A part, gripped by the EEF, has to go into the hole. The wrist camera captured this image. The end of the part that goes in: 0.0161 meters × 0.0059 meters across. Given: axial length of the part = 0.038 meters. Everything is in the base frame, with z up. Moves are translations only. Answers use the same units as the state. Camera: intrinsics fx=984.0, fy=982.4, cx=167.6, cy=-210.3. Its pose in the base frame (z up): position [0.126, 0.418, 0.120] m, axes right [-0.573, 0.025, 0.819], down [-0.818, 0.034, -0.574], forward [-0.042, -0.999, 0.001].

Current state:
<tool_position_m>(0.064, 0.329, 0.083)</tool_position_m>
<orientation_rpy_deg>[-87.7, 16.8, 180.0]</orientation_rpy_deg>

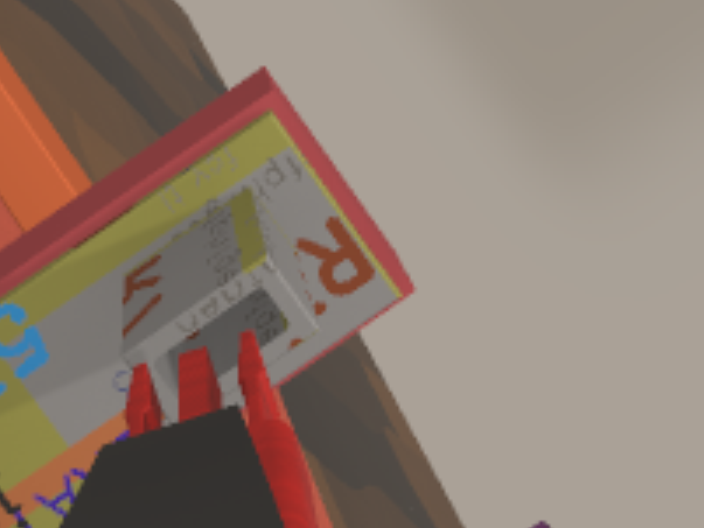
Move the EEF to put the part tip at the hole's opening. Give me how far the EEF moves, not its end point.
(-0.002, -0.007, 0.002)
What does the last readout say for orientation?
[-87.7, 16.8, 180.0]
